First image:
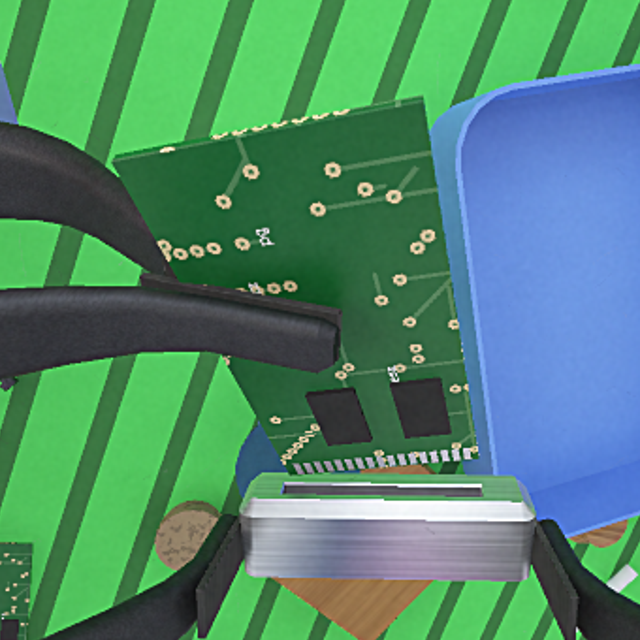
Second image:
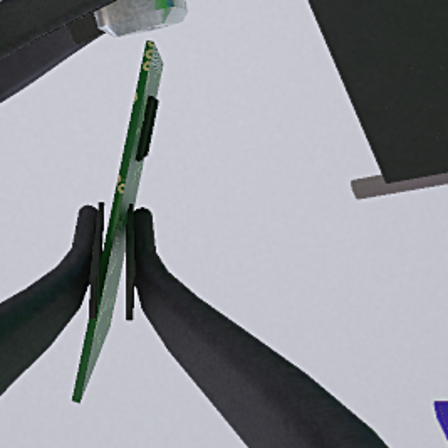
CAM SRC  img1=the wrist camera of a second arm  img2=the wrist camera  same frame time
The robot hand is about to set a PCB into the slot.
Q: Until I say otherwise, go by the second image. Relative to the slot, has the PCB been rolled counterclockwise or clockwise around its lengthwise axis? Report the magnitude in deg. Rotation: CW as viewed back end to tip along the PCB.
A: clockwise, 3°
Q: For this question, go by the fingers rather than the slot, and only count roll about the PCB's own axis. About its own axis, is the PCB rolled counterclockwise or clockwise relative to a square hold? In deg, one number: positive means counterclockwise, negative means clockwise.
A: +8
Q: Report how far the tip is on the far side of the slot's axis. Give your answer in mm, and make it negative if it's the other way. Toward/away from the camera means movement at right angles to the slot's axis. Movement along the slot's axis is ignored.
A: -0.1
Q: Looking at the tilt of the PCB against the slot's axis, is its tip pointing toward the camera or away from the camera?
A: away
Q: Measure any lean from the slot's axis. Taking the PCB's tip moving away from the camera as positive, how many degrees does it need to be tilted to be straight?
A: -9°
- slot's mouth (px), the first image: (382, 489)
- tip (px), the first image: (382, 464)
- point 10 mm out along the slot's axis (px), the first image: (382, 443)
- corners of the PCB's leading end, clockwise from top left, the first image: (291, 469), (478, 452), (479, 459), (290, 476)
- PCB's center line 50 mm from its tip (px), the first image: (306, 254)
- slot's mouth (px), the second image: (150, 29)
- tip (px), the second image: (156, 53)
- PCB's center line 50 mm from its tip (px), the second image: (110, 276)
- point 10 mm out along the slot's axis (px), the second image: (162, 72)
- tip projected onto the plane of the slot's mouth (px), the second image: (149, 29)
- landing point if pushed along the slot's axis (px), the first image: (382, 489)
